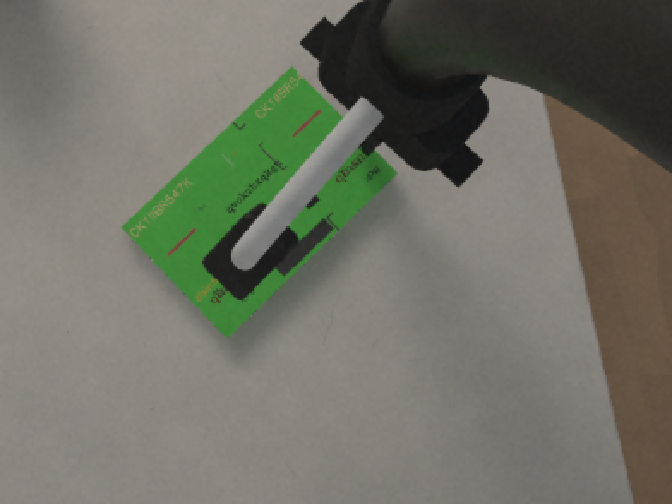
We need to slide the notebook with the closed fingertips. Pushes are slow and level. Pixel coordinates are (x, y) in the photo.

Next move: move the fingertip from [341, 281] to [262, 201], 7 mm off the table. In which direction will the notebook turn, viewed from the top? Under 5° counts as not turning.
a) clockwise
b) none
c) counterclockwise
b
